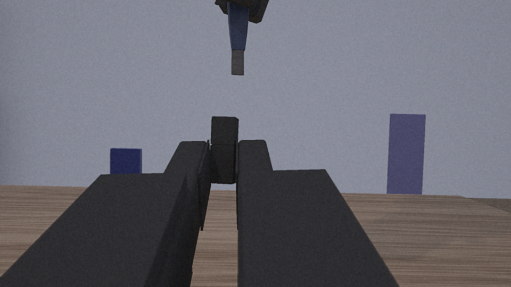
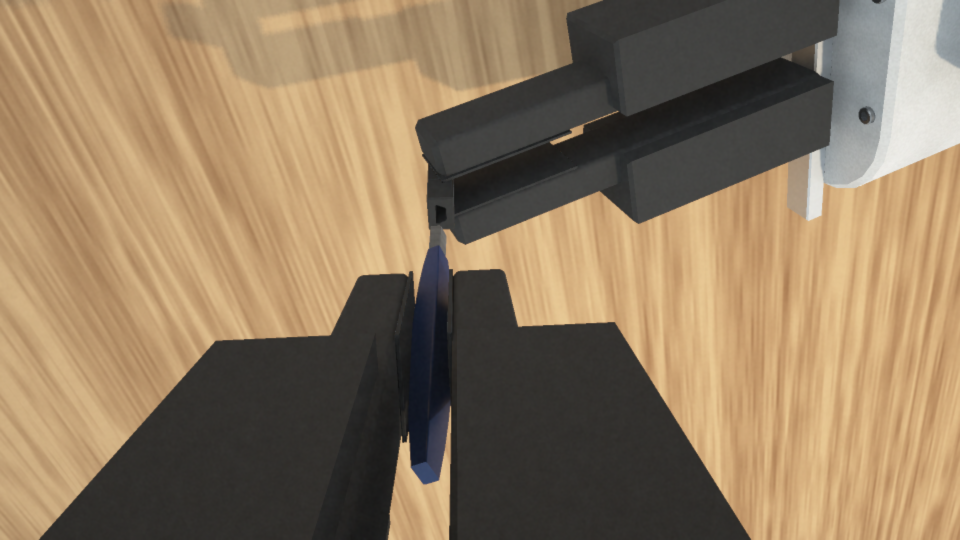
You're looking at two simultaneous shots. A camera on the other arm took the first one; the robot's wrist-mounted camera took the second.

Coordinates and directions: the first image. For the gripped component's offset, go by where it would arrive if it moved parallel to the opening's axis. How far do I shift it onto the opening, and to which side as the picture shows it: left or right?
4.0 mm to the left

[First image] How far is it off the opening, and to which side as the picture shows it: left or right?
4.0 mm to the right

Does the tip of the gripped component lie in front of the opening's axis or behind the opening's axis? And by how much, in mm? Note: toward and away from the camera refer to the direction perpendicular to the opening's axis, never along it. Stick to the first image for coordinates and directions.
0.8 mm in front

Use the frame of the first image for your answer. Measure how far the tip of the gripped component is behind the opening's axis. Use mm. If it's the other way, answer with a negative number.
-0.8

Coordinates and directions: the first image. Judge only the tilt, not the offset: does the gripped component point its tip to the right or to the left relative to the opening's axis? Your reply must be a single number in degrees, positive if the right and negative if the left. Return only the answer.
2

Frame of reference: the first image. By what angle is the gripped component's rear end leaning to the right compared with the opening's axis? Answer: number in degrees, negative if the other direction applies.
-2

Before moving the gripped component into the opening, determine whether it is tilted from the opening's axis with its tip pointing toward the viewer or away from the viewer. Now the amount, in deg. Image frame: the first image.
2° toward

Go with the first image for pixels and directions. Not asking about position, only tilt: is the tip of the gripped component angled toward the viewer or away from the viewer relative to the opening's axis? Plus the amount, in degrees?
2° toward

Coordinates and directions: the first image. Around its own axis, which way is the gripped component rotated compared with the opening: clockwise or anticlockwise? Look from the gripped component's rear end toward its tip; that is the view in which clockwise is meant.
anticlockwise

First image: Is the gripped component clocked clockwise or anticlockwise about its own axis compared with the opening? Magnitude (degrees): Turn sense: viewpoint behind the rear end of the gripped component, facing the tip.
22° anticlockwise
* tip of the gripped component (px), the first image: [238, 74]
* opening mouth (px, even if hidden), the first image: [225, 117]
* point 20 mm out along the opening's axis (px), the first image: [227, 62]
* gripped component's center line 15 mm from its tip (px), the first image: [238, 34]
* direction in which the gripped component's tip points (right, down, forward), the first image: [0.00, 1.00, -0.08]
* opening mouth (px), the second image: [440, 214]
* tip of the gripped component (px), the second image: [439, 232]
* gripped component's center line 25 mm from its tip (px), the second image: [435, 302]
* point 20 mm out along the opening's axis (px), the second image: [440, 258]
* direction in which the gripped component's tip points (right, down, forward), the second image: [-0.01, -0.58, 0.81]
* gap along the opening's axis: 15.7 mm
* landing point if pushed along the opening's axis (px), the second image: [439, 199]
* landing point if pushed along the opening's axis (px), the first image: [236, 117]

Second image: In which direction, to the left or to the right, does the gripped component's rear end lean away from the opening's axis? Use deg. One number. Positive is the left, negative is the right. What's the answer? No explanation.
2

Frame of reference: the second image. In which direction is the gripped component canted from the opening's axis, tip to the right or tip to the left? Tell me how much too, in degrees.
2° right
